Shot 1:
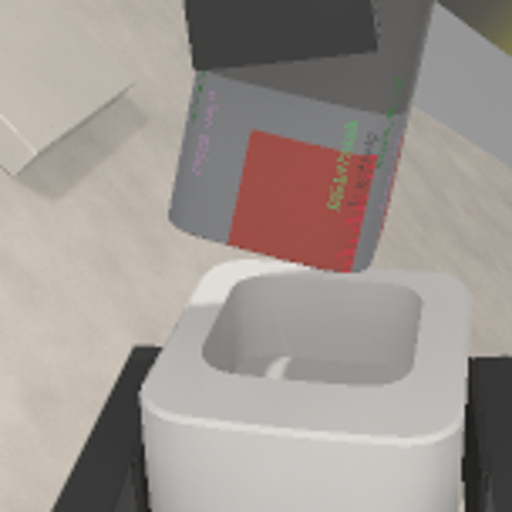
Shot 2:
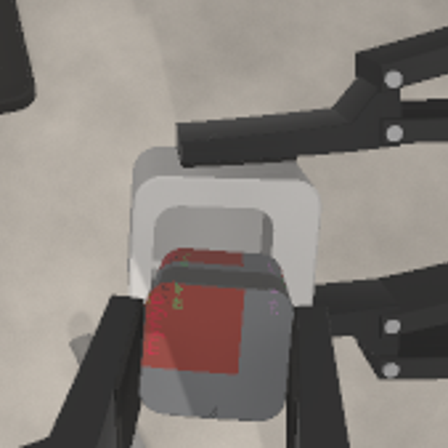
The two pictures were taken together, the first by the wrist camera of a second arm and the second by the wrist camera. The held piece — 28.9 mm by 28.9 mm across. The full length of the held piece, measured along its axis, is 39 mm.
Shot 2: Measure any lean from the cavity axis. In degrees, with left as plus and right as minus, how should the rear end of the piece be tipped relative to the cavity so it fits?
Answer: -4°

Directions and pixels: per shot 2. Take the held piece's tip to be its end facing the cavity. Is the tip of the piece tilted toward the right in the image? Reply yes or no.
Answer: yes

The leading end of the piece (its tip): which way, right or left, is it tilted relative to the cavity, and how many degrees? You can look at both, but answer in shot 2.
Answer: Right, 4°

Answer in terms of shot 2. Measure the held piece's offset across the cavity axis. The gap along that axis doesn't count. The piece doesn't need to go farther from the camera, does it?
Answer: No, it doesn't.

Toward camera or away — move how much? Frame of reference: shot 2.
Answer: 5.0 mm toward the camera.

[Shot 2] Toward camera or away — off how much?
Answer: 5.0 mm away from the camera.

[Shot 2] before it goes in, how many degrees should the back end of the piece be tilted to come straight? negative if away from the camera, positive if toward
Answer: -12°

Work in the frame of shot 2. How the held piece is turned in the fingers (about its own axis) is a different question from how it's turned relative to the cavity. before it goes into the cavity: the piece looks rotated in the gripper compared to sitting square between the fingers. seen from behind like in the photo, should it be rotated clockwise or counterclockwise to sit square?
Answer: counterclockwise

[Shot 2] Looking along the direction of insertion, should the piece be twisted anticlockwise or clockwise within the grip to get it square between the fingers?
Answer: anticlockwise

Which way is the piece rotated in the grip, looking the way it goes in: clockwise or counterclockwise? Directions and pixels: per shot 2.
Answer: clockwise

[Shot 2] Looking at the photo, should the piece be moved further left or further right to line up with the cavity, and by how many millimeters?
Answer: Further right, 1.4 mm

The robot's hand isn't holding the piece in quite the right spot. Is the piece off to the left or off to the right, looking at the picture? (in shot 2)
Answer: It's off to the left.
